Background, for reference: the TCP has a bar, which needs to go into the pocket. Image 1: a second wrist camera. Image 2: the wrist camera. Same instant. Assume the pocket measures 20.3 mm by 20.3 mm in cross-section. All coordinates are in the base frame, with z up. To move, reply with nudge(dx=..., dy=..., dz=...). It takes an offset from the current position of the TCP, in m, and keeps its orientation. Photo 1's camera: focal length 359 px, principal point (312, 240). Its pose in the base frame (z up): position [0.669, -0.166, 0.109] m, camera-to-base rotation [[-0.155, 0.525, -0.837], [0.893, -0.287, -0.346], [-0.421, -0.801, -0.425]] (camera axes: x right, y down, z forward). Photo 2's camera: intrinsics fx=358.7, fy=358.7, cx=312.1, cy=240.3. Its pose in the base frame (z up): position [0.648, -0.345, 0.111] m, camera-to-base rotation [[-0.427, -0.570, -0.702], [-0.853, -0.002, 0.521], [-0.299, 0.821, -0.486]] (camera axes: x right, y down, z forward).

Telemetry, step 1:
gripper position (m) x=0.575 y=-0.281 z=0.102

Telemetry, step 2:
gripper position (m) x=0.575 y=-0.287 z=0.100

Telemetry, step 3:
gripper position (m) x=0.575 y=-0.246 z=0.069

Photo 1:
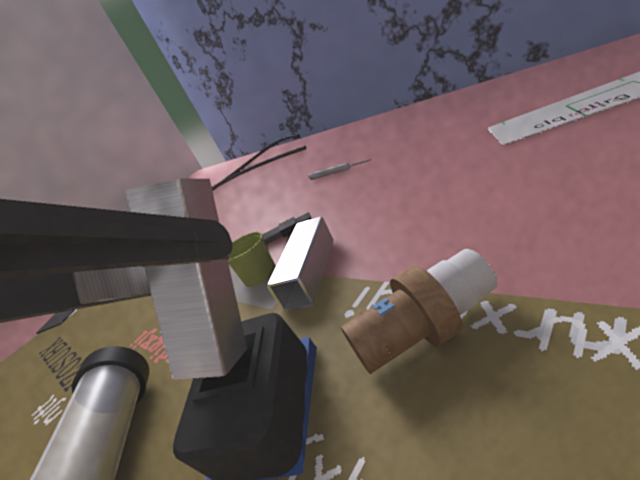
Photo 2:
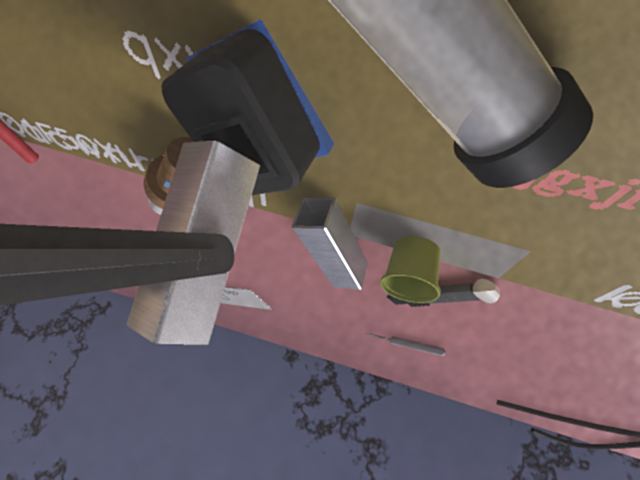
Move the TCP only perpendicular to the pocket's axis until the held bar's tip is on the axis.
nudge(dx=-0.004, dy=0.001, dz=0.001)
